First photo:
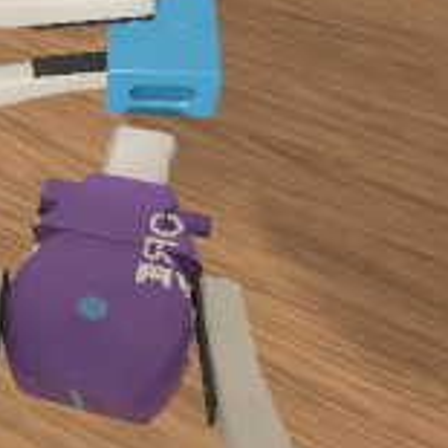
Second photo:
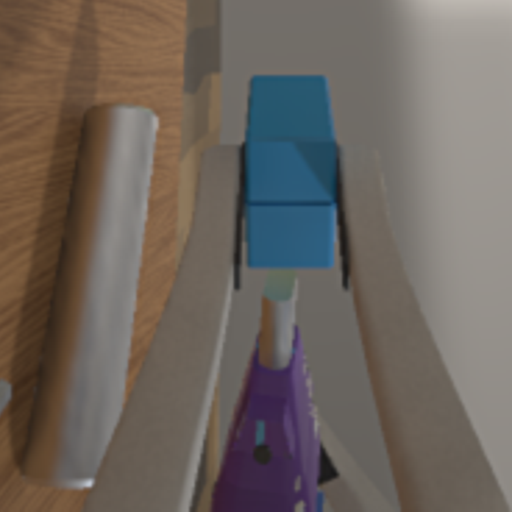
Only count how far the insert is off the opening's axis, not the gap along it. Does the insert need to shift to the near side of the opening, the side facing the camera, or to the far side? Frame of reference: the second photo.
far

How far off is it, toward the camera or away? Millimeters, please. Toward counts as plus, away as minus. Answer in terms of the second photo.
+3.6 mm

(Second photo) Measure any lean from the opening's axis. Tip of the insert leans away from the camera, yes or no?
Yes

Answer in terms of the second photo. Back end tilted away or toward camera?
toward

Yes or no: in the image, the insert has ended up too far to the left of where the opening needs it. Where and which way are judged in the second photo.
Yes

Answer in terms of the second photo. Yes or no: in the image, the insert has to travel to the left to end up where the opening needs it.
No

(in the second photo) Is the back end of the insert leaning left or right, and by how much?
Left, 4°
